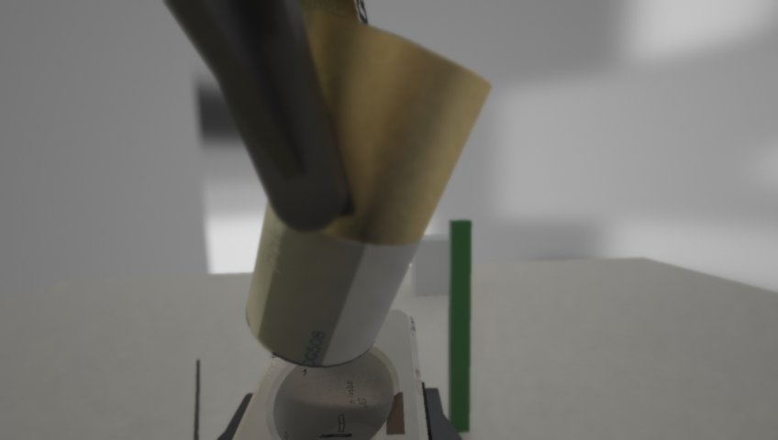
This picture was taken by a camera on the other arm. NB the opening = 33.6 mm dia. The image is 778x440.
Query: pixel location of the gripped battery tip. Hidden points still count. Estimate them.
[317, 310]
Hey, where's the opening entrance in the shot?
[334, 388]
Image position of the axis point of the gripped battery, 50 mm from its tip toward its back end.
[381, 114]
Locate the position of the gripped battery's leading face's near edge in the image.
[321, 369]
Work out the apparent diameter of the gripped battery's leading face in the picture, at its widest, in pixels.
134 px
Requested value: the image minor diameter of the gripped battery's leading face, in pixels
98 px
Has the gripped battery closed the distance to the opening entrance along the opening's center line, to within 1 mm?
No
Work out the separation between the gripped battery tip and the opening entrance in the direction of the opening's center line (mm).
26 mm
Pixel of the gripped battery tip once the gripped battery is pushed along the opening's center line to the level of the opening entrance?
[328, 384]
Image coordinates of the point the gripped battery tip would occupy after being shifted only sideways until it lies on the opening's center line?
[323, 313]
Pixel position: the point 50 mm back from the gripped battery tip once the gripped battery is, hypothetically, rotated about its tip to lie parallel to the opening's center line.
[283, 97]
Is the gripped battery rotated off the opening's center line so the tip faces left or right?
Left
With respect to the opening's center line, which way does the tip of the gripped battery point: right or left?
Left
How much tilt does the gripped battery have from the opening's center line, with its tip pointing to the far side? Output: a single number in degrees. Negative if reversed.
9
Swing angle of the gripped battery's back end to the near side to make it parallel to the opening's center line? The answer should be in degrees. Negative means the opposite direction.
-9
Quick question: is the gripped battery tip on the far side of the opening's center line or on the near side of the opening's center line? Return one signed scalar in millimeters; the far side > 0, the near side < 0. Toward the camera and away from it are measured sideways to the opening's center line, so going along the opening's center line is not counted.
2
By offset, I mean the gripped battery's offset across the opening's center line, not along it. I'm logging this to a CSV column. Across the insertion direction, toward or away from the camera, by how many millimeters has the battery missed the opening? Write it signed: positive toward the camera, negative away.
-2
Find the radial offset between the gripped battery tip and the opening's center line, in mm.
2 mm
